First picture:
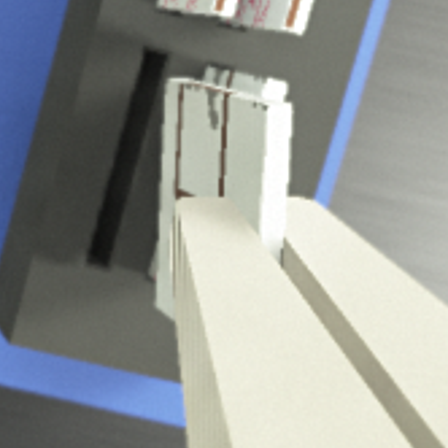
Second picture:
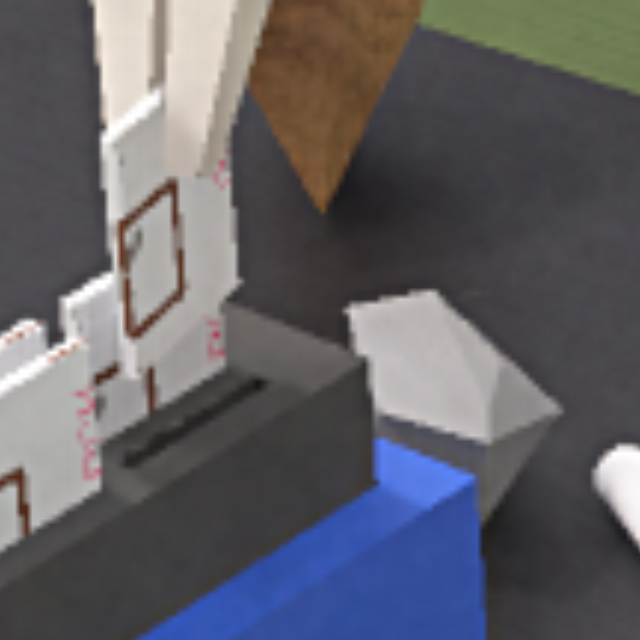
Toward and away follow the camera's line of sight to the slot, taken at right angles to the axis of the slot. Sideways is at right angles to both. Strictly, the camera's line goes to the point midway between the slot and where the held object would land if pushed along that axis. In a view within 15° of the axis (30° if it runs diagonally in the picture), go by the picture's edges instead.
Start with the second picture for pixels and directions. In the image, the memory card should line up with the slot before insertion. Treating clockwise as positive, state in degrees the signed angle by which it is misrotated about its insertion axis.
-13°

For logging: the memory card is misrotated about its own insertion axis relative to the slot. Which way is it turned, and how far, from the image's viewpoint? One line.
counterclockwise 13 degrees

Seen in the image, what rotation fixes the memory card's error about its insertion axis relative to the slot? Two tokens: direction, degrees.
clockwise 13

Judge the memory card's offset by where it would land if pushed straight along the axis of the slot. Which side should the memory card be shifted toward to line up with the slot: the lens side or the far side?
the lens side
